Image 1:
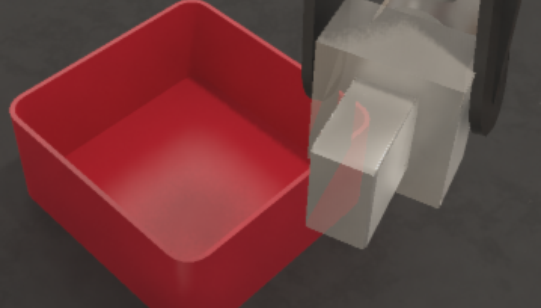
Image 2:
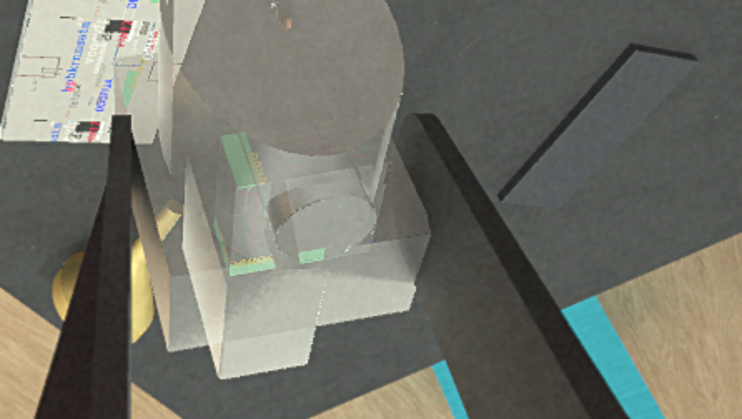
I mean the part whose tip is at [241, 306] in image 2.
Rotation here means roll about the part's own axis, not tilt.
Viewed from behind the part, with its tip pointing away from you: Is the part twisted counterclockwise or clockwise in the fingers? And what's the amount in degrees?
Counterclockwise, 11°
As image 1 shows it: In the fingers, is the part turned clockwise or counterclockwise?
Clockwise
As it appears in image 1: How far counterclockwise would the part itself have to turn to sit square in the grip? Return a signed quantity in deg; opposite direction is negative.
+11
